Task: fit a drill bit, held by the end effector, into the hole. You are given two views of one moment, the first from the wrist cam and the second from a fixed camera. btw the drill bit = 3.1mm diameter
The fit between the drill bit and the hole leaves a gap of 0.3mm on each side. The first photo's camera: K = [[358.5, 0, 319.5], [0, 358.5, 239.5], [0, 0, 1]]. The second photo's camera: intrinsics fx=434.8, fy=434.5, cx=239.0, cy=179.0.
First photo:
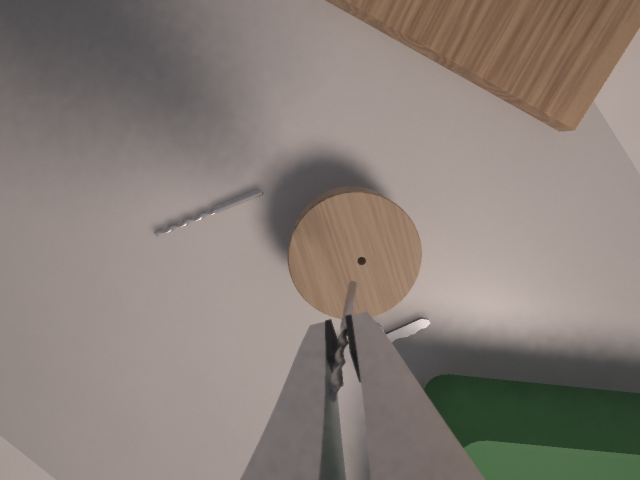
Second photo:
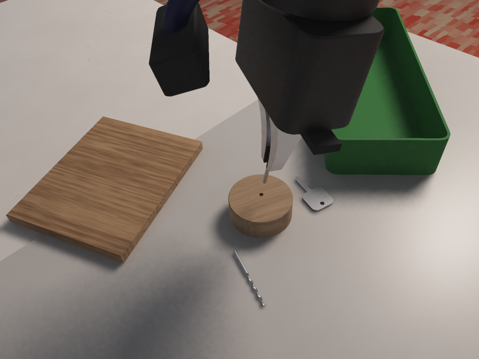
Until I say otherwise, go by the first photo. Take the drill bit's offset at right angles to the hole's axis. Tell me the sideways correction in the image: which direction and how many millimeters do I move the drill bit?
Right, 6.1 mm

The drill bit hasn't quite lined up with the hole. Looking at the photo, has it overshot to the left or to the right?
It has overshot to the left.

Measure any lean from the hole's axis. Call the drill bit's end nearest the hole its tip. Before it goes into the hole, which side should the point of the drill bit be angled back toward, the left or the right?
It should be angled back toward the left.

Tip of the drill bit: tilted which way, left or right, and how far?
11° to the right

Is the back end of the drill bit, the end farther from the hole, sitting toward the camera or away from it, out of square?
Away from it

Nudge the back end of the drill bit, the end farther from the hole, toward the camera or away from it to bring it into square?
Toward the camera

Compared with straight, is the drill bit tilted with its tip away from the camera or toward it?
It's tilted with its tip toward the camera.
